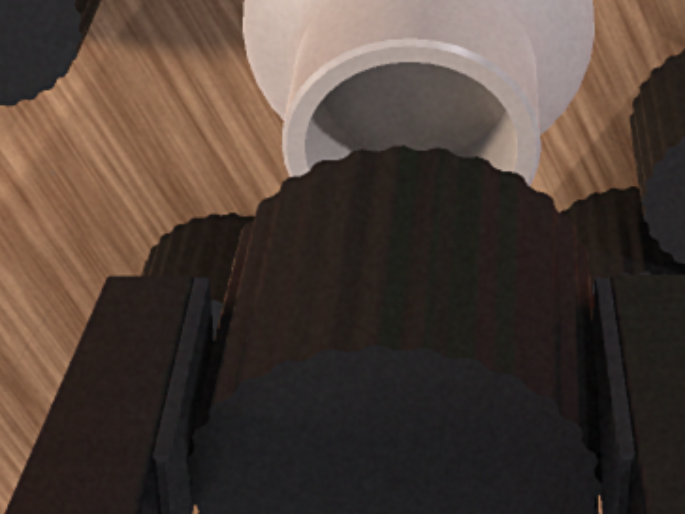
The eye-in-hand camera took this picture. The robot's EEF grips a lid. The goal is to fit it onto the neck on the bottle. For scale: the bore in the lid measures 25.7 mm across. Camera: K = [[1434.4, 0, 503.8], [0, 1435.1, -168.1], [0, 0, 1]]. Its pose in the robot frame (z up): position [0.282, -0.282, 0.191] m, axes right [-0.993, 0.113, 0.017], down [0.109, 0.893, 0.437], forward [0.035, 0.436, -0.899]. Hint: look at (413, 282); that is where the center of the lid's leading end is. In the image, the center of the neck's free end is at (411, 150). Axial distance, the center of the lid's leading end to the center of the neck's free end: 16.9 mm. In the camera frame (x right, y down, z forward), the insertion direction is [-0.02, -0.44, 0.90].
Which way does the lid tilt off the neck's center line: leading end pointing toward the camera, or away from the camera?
toward
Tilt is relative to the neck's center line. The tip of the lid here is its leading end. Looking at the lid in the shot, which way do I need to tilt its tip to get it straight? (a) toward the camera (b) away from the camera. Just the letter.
b
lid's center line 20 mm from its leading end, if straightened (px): (402, 478)
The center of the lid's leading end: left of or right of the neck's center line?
right
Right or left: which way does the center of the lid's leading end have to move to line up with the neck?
left
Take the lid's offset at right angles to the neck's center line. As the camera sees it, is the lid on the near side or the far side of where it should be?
the far side
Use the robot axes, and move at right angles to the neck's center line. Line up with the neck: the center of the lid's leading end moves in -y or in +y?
-y
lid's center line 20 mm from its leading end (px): (393, 489)
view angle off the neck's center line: 38 degrees
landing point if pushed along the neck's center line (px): (420, 156)
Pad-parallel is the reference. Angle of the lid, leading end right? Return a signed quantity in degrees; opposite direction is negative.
3
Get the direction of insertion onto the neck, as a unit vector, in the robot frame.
[0.00, 0.00, -1.00]
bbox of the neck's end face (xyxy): [287, 46, 535, 246]
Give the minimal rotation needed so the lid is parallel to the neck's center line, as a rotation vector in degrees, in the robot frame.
[3, -2, 0]
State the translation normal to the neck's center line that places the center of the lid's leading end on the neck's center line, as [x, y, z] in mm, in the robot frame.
[0.7, -0.9, 0.0]
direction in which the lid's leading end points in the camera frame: [0.02, -0.49, 0.87]
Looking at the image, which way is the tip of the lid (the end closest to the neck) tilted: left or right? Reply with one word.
right
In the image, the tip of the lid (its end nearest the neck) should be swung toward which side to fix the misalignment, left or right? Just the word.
left
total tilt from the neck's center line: 4 degrees
